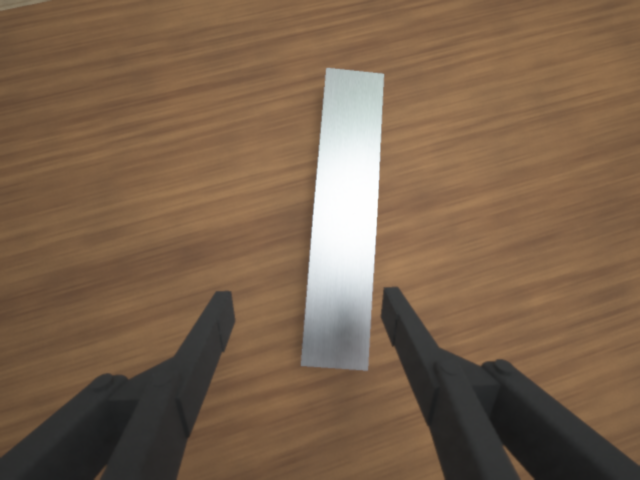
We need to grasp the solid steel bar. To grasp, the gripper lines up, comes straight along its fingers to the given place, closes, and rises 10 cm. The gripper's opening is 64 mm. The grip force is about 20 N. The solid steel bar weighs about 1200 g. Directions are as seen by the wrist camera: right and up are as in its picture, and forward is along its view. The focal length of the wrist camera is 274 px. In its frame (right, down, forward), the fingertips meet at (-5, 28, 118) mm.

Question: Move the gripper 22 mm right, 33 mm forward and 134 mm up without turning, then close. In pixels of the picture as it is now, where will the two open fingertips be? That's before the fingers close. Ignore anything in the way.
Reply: (292, 46) and (407, 48)

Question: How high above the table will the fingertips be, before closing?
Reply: 54 mm

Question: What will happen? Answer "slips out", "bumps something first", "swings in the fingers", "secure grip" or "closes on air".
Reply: closes on air

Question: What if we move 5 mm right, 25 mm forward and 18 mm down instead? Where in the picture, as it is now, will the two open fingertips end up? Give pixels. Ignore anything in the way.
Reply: (258, 328) and (380, 324)

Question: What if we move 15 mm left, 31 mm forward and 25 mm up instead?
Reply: (224, 246) and (342, 244)
